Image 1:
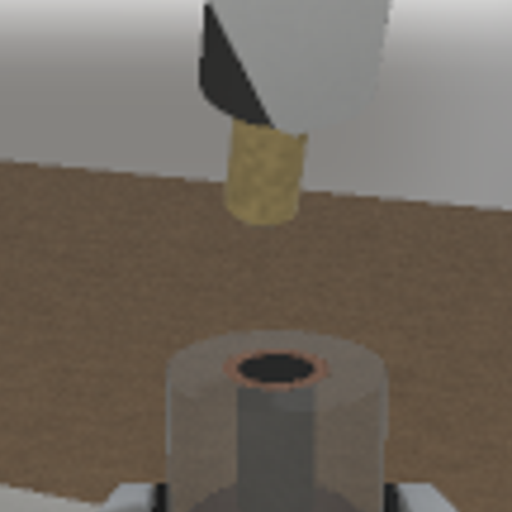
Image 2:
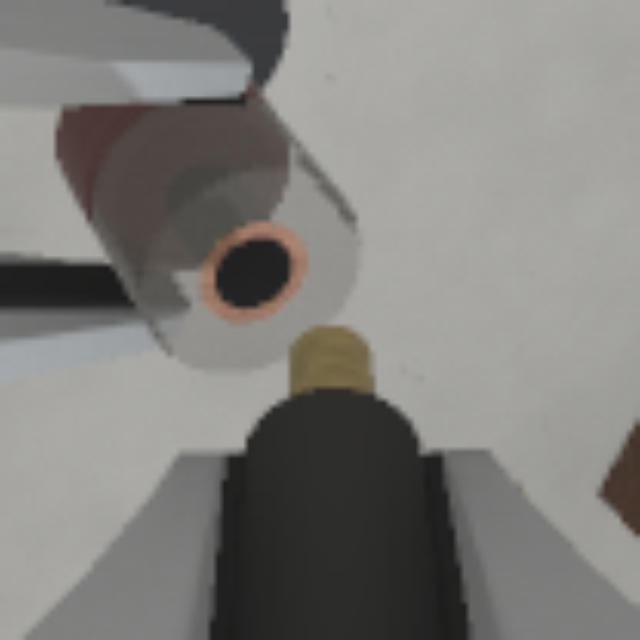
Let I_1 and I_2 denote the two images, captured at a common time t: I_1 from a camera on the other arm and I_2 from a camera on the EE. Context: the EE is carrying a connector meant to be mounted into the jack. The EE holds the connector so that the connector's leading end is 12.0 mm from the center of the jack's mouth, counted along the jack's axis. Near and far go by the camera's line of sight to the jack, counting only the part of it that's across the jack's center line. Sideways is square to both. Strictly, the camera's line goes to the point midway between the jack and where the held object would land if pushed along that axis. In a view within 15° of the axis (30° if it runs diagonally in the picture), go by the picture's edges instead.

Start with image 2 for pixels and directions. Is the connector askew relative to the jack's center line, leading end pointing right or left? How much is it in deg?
right, 19 deg
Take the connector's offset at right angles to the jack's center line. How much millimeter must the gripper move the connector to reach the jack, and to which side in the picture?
1 mm to the left
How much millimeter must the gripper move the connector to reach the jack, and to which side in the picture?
1 mm to the left
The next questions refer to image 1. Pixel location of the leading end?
[259, 211]
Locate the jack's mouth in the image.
[276, 368]
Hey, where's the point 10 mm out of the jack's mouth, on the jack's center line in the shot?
[276, 240]
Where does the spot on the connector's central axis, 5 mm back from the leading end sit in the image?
[266, 155]
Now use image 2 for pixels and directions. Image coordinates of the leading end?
[330, 352]
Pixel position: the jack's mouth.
[253, 272]
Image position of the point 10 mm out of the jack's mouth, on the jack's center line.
[306, 351]
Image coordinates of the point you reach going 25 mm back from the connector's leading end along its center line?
[337, 628]
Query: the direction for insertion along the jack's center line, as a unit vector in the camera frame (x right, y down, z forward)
[-0.35, -0.38, 0.85]
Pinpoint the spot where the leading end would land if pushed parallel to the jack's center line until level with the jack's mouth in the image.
[264, 258]
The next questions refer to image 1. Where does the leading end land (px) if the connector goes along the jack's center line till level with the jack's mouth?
[260, 366]
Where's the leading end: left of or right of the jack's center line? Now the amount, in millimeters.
left, 1 mm
